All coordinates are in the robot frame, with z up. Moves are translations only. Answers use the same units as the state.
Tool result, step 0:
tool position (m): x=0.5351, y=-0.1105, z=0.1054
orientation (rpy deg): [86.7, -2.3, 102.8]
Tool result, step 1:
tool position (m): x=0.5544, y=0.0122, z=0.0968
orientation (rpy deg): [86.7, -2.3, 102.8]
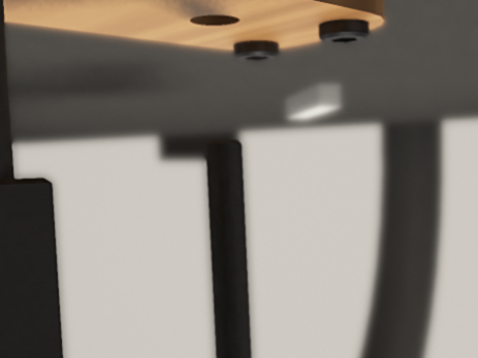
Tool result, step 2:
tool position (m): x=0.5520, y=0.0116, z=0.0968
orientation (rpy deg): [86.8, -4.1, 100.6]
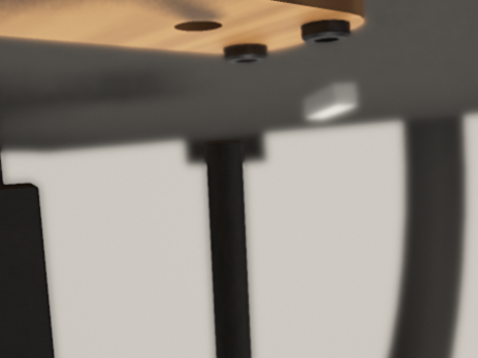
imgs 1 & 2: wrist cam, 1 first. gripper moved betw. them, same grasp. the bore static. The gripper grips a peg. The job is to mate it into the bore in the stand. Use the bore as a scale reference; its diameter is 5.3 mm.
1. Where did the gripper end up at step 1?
x=0.5544, y=0.0122, z=0.0968
